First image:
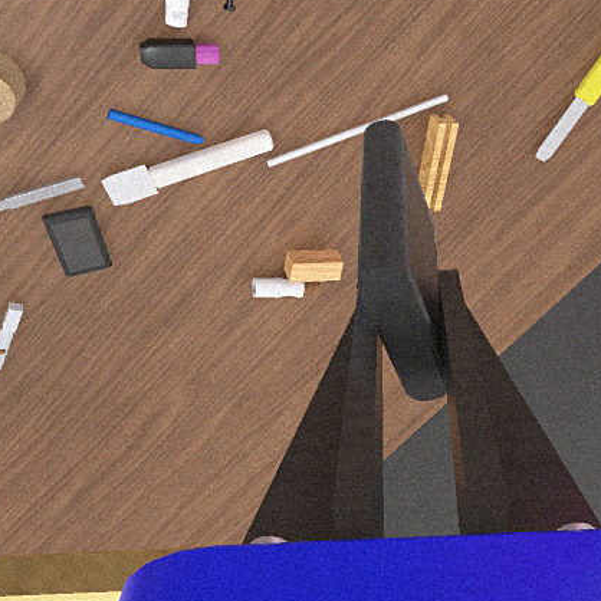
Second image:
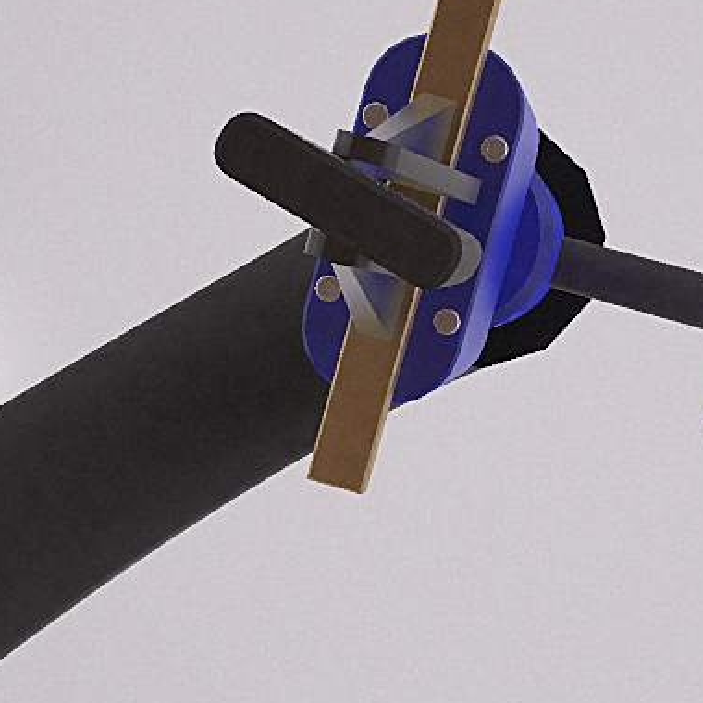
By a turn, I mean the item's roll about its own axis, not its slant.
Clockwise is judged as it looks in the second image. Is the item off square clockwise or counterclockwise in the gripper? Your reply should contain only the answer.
clockwise
